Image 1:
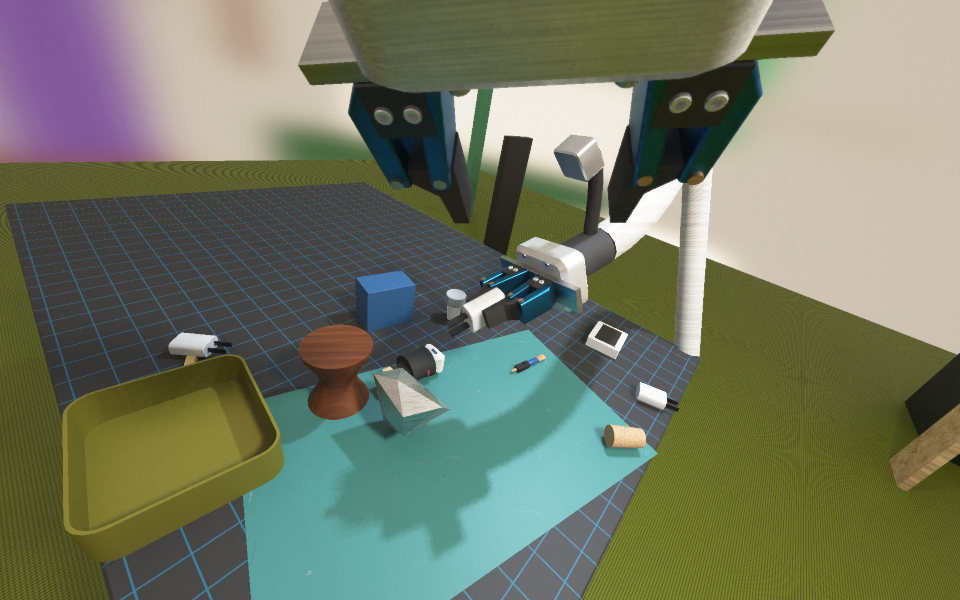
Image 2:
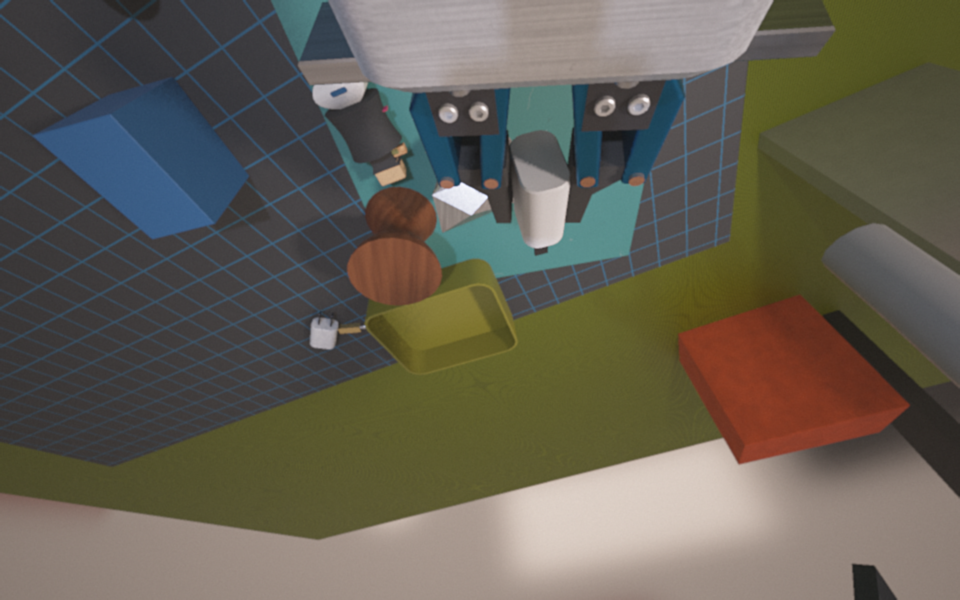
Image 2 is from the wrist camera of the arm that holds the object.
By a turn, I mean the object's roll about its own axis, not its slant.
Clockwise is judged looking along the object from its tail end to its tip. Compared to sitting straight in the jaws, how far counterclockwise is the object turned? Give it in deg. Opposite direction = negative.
16.7
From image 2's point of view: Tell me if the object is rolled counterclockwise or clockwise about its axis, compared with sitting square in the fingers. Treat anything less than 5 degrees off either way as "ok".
counterclockwise
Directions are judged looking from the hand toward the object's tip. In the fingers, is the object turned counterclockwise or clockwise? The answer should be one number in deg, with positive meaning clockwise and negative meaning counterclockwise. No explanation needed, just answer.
-16.7
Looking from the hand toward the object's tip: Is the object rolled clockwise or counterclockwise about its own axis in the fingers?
counterclockwise
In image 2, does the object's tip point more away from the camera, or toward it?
away
